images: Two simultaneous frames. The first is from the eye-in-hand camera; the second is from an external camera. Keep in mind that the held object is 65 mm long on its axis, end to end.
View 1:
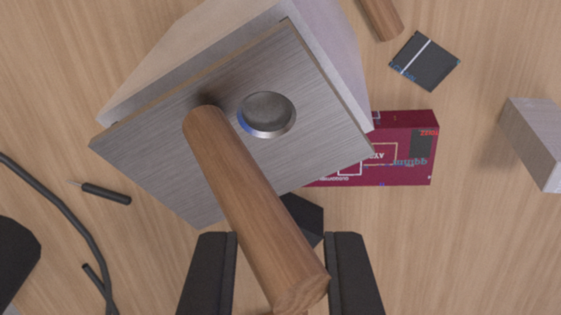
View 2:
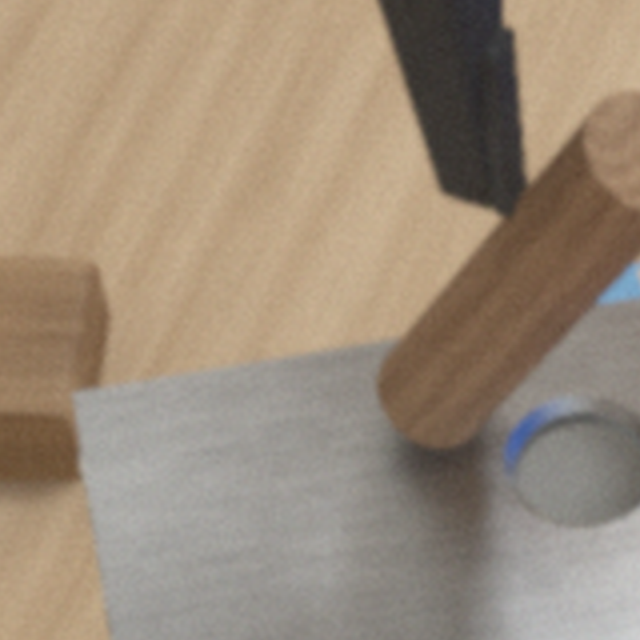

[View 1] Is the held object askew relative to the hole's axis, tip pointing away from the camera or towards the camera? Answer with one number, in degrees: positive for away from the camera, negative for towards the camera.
6

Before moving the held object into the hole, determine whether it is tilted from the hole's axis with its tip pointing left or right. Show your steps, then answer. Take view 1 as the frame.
Tip at (204, 124)
50 mm back along its center line: (273, 244)
If it were straight, that would be at (174, 265)
The difference has a component of 95.6 px right
At about 4.43 px/mm, that's 95.6 / 4.43 = 21.6 mm
Its rear end leans asin(21.6 / 50) = 26° that way, so its tip points left
Final answer: Left

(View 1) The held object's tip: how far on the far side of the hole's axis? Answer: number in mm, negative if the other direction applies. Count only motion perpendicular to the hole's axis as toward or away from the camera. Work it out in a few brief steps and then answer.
View 1: tip at (204, 124), hole at (266, 115)
View 2: tip at (431, 393), hole at (582, 461)
Let g be the gap along the axis, d the offset away from view 1's camera, and s the offset to the right in view 1
s ≈ -19.0 mm
In view 1 it looks 3.4 mm out along the axis: 0.62 g + 0.78 d + 0.09 s = 3.4
In view 2 it looks 9.0 mm out along the axis: 0.55 g - 0.69 d - 0.48 s = 9.0
Solving: g = 4.0 mm, d = 3.4 mm
Final answer: 3.4
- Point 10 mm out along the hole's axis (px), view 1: (265, 136)
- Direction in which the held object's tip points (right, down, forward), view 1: [-0.44, -0.61, 0.66]
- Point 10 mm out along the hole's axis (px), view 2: (579, 414)
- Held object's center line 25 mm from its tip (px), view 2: (507, 307)
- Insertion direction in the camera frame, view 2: [-0.04, 0.44, 0.90]
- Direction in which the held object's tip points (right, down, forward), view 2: [-0.46, 0.27, 0.85]
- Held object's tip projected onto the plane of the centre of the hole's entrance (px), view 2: (434, 413)
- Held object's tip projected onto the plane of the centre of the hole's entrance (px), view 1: (205, 115)
